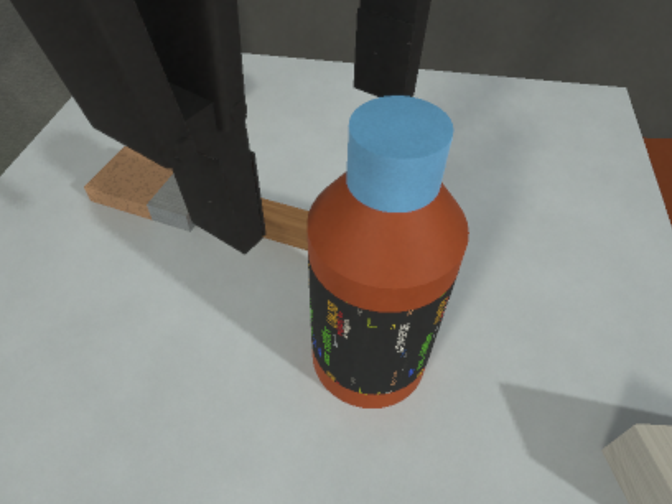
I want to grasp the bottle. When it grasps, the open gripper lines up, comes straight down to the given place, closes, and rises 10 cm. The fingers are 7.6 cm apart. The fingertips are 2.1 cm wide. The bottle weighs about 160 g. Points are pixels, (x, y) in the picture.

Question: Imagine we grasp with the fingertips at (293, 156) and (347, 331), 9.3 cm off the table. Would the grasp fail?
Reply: Yes.
